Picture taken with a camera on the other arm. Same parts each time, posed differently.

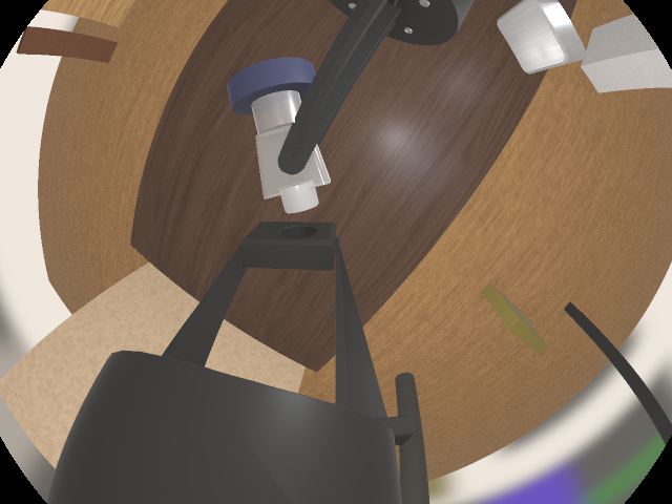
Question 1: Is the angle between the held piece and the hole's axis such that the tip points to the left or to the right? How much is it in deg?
12.6° right

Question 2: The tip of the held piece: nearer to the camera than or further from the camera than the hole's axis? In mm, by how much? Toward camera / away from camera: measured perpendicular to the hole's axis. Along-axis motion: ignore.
1.4 mm nearer

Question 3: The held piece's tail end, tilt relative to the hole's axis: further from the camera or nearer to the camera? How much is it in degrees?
3.1° further
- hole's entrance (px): (298, 231)

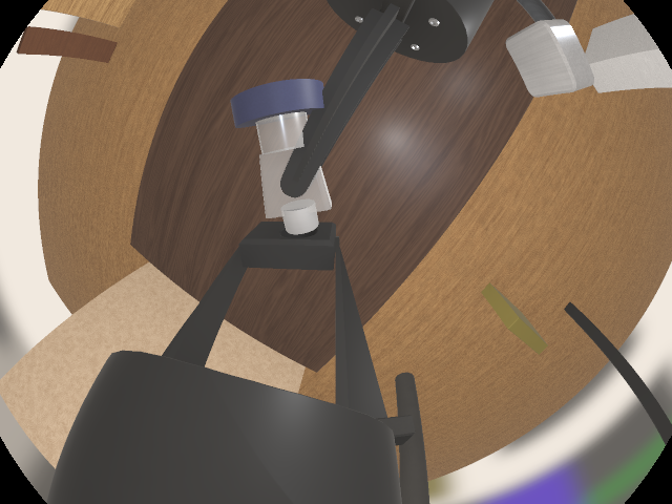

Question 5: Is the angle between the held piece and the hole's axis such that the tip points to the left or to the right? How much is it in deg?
9.1° right

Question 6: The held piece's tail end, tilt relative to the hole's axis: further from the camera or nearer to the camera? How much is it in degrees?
3.6° nearer
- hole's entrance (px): (298, 231)

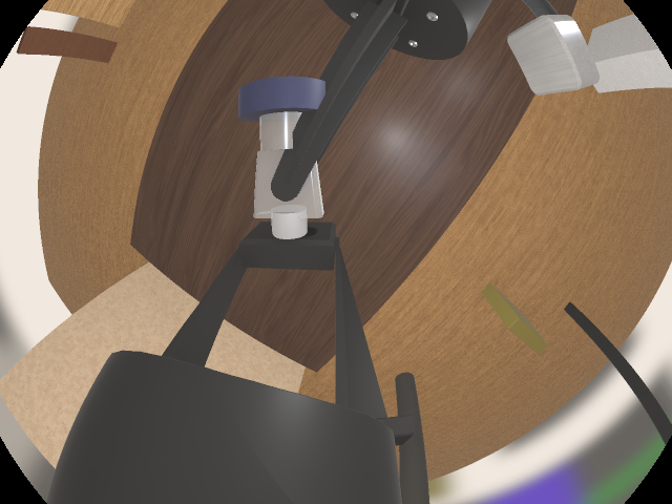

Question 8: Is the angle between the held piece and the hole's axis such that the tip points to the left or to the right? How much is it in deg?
0.0°

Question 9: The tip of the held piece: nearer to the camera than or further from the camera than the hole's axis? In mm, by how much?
6.4 mm nearer

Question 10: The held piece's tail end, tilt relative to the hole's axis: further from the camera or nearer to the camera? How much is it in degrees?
0.0°
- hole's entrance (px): (298, 231)

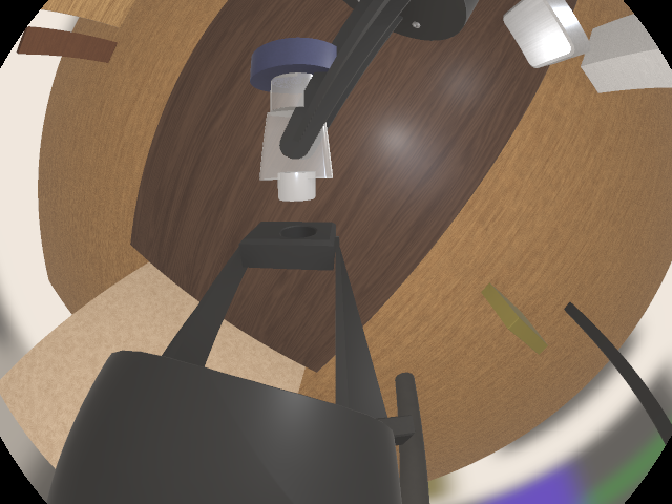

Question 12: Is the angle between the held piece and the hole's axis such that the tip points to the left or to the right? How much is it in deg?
0.4° left

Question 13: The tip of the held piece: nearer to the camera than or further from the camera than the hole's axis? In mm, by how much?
7.5 mm nearer

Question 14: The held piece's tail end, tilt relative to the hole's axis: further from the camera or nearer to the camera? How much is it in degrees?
3.0° further
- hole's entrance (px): (298, 231)

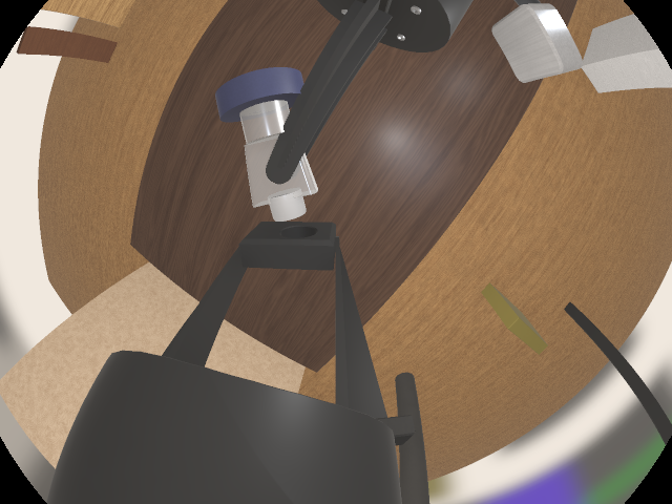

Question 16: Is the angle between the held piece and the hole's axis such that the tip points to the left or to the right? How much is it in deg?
11.9° right

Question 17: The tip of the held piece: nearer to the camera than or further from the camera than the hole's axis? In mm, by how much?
0.9 mm further
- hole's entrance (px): (298, 231)

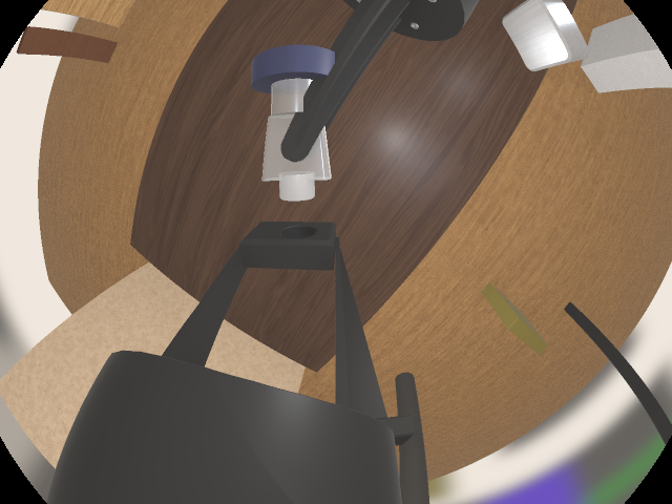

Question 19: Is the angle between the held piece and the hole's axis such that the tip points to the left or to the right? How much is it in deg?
0.0°

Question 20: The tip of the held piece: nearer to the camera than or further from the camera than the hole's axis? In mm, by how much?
0.0 mm

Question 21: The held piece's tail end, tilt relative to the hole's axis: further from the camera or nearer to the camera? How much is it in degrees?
0.3° nearer
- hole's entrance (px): (298, 231)

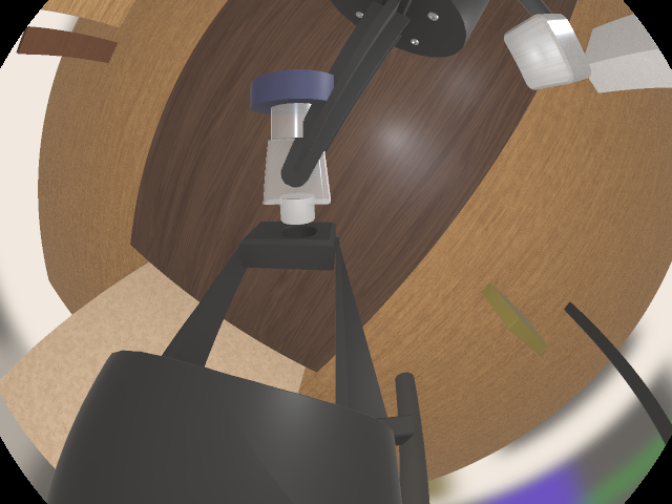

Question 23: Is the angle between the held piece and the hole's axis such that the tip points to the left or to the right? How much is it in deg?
0.0°

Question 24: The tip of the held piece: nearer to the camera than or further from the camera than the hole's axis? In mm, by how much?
0.0 mm

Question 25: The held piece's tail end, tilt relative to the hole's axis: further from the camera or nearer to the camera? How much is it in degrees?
0.0°
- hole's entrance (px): (298, 231)

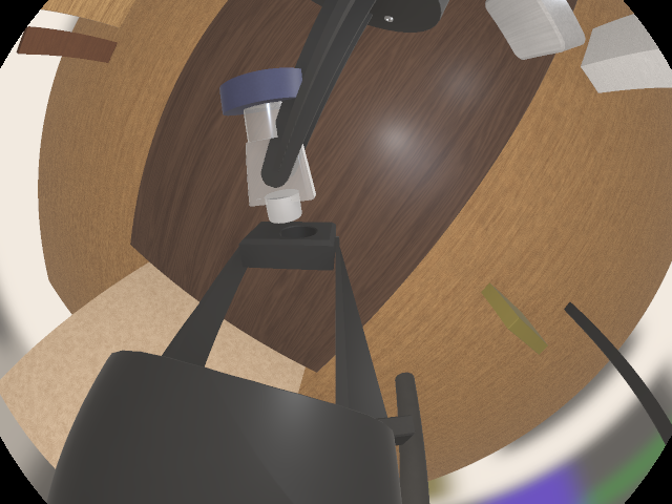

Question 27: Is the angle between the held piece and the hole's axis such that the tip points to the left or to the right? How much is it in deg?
6.4° right

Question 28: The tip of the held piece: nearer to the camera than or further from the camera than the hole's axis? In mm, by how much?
1.8 mm further

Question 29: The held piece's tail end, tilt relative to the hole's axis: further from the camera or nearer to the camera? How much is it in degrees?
4.5° nearer
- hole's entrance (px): (298, 231)
